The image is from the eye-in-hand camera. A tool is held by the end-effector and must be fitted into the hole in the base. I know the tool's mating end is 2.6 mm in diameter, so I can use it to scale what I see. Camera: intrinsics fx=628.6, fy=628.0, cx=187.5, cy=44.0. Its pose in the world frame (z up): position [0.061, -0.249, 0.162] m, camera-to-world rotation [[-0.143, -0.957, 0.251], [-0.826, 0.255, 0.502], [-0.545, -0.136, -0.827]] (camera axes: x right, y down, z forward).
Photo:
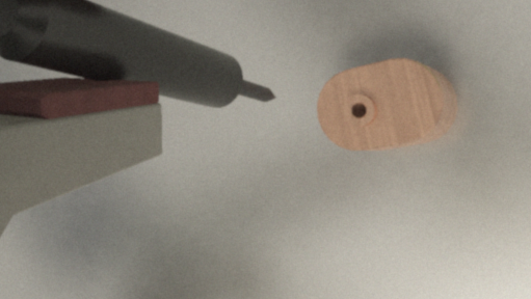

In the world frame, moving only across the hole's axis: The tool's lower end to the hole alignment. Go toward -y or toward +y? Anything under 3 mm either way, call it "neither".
neither
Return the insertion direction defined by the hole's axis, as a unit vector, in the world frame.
[0.00, 0.00, -1.00]
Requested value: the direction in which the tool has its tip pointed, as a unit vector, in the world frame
[-0.06, 0.02, -1.00]
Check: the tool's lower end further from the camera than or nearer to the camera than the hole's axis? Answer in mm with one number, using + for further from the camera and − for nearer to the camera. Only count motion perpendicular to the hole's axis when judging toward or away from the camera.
0.4
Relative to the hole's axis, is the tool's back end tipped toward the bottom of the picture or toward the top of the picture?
Up
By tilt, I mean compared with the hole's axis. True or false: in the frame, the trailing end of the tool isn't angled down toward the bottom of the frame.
True
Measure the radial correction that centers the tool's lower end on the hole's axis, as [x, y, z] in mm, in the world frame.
[-0.1, -0.3, 0.0]
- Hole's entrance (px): (358, 110)
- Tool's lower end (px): (275, 97)
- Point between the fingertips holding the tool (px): (109, 35)
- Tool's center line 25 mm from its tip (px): (199, 74)
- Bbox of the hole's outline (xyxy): [351, 102, 366, 117]
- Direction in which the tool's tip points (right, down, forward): [0.54, 0.20, 0.82]
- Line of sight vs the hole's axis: 18°
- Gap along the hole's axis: 44.0 mm
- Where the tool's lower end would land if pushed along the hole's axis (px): (357, 110)
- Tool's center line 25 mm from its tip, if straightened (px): (198, 85)
